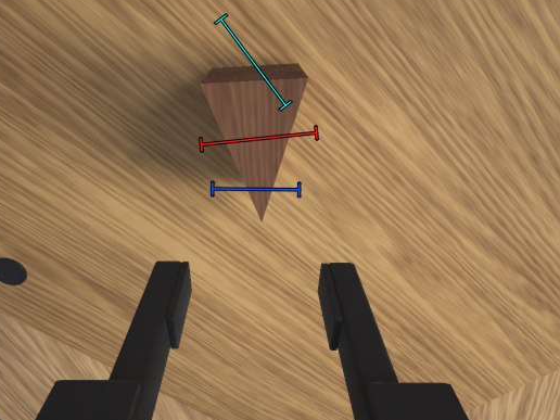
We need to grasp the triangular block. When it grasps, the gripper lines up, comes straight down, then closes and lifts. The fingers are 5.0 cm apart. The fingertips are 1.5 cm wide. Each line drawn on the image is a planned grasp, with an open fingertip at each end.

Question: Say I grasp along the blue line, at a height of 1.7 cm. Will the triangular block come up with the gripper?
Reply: Yes
